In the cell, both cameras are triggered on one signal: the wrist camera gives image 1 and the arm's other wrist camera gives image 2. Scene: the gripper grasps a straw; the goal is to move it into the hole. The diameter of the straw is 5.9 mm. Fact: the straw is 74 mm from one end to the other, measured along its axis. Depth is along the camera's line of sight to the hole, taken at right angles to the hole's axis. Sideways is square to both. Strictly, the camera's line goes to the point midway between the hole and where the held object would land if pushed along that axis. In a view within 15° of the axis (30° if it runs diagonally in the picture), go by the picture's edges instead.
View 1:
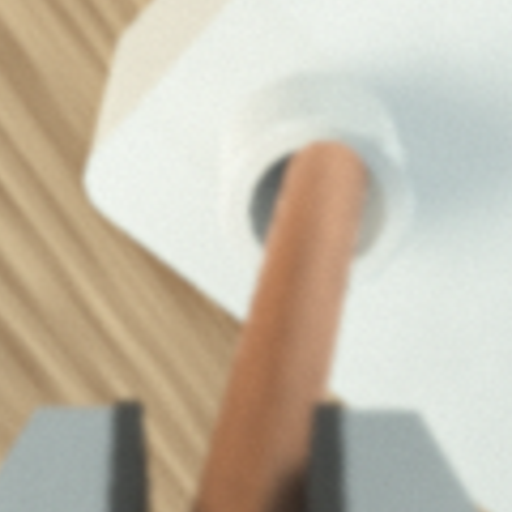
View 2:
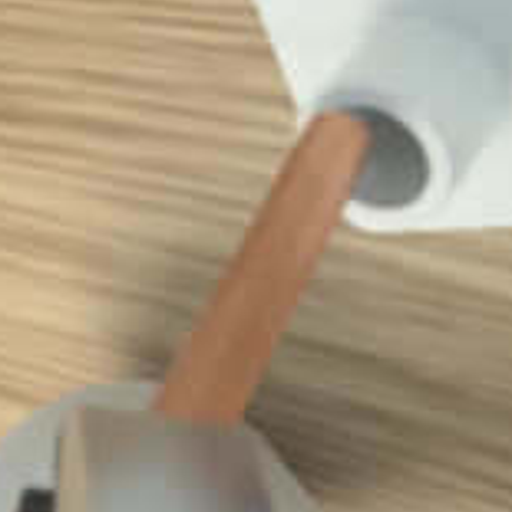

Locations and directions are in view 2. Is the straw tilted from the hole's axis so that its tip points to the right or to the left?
left
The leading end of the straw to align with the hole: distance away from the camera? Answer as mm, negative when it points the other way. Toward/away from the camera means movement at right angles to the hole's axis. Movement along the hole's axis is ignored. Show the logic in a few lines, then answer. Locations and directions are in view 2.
View 2: tip at (339, 137), hole at (371, 159)
View 1: tip at (327, 176), hole at (317, 211)
Let g be the gap along the axis, d the offset away from view 2's camera, and s the offset to the right in view 2
s ≈ -3.1 mm
In view 2 it looks 0.1 mm out along the axis: 0.66 g + 0.75 d + 0.02 s = 0.1
In view 1 it looks 1.1 mm across the axis (right is positive): -0.98 d - 0.17 s = 1.1
Solving: g = 0.9 mm, d = -0.6 mm
So: 0.6
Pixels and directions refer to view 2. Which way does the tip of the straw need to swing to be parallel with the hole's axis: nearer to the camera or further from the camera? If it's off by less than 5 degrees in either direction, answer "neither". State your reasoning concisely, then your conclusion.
Tip at (339, 137)
20 mm back along its center line: (237, 330)
If it were straight, that would be at (217, 284)
The difference has a component of 29.0 px further from the camera
At about 8.88 px/mm, that's 29.0 / 8.88 = 3.3 mm
Its tail end leans asin(3.3 / 20) = 9° that way, so its tip points nearer to the camera
So: further
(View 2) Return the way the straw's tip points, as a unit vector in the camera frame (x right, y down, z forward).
[0.45, -0.74, 0.51]
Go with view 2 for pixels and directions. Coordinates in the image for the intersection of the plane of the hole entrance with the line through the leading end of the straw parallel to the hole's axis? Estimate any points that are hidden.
(344, 132)
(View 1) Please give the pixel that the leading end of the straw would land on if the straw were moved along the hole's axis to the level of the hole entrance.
(327, 172)
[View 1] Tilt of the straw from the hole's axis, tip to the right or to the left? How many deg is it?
right, 11 degrees
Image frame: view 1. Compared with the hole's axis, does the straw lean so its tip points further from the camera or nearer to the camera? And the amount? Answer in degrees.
nearer, 7 degrees
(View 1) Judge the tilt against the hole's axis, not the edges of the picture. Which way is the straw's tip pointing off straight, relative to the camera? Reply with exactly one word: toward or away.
toward
